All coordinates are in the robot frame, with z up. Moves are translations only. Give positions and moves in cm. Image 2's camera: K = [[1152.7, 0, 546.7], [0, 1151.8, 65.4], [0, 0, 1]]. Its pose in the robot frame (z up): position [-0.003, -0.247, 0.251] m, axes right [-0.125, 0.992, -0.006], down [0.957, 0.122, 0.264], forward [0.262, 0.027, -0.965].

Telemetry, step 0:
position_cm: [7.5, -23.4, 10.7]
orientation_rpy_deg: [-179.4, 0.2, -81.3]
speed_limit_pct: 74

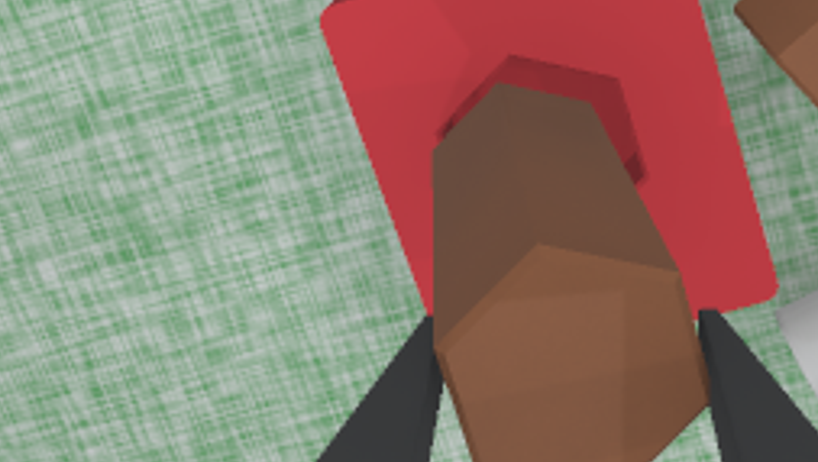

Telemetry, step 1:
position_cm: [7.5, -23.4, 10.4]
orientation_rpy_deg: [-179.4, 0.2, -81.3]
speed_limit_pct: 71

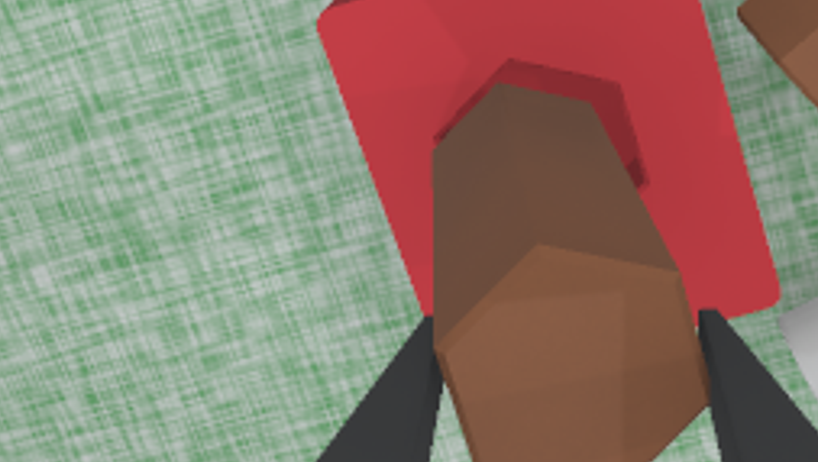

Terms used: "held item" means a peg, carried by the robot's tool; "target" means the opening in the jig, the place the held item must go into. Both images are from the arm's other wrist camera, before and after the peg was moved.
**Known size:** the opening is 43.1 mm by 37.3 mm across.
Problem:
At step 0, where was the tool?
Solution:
[7.5, -23.4, 10.7]
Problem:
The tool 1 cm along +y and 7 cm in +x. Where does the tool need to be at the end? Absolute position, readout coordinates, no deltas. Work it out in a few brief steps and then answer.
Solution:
Now at [7.5, -23.4, 10.4]
Move by [7.0, 1.0, 0.0]
x: 7.5 + 7.0 = 14.5
y: -23.4 + 1.0 = -22.4
z: 10.4 + 0.0 = 10.4
Answer: [14.5, -22.4, 10.4]
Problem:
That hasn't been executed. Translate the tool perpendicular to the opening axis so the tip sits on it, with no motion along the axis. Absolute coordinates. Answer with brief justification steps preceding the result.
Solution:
Now at [7.5, -23.4, 10.4]
Move by [0.0, 0.4, 0.0]
x: 7.5 + 0.0 = 7.5
y: -23.4 + 0.4 = -23.0
z: 10.4 + 0.0 = 10.4
Answer: [7.5, -23.0, 10.4]
